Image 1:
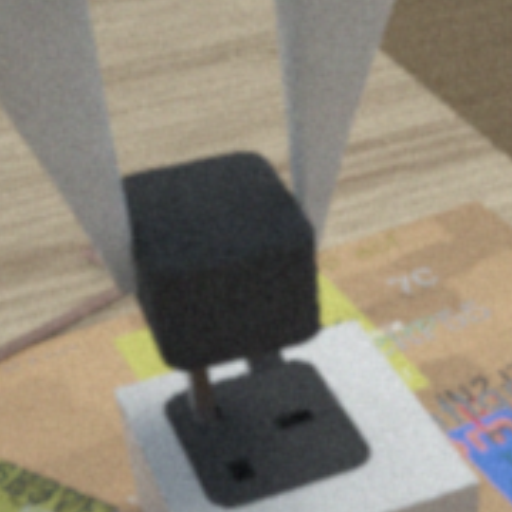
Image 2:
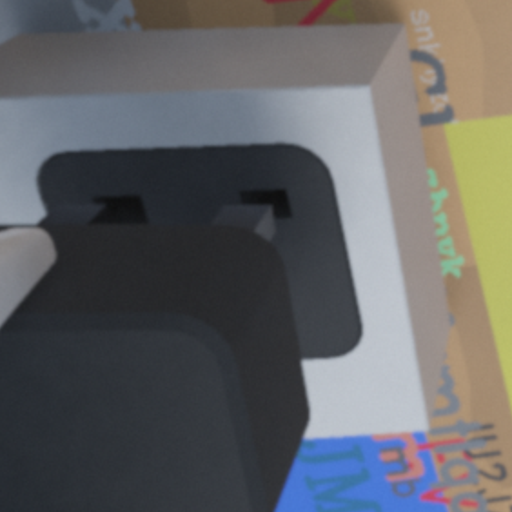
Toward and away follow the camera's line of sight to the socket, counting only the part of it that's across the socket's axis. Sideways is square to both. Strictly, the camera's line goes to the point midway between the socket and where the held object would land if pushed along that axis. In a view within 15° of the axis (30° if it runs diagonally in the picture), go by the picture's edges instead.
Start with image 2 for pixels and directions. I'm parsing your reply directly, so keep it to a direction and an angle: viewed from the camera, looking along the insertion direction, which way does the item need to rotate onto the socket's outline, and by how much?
counterclockwise 3°
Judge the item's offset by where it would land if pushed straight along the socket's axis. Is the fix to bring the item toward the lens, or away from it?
Away from the lens, 5.4 mm.
